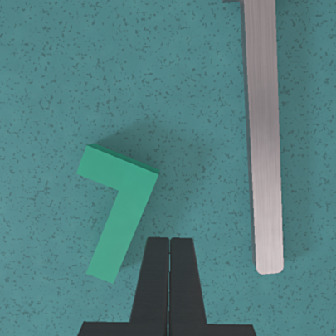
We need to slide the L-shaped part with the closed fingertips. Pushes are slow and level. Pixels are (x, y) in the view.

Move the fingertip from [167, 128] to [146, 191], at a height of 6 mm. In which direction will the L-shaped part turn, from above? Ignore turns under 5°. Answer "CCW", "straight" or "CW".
CW

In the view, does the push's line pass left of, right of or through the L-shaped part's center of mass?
Right of it

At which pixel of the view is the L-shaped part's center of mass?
[118, 206]

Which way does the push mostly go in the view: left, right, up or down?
down
